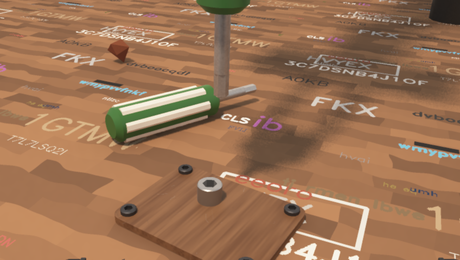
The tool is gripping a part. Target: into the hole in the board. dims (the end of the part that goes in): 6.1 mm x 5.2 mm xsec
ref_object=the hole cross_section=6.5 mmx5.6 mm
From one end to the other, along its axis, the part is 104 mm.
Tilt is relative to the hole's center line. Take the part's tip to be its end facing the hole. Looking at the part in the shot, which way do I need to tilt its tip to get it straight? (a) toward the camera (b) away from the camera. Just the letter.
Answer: a
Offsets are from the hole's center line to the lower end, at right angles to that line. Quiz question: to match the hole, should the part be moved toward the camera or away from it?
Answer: Toward it
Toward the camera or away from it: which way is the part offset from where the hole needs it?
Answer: Away
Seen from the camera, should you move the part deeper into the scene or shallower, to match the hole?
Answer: Shallower
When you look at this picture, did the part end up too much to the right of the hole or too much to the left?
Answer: right
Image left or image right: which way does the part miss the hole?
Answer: Image right
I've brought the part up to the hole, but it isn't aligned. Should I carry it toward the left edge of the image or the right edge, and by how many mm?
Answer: The left edge, 4.1 mm
